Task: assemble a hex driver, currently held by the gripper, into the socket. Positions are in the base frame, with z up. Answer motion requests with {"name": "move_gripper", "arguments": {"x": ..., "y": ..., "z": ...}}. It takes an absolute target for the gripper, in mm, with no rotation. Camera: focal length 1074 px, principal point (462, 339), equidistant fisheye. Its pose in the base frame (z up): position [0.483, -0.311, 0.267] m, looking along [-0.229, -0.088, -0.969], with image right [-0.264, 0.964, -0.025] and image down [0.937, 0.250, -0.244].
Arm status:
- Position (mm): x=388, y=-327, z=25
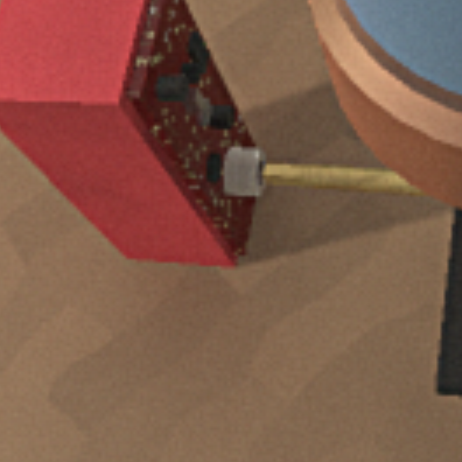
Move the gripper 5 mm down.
{"name": "move_gripper", "arguments": {"x": 388, "y": -327, "z": 20}}
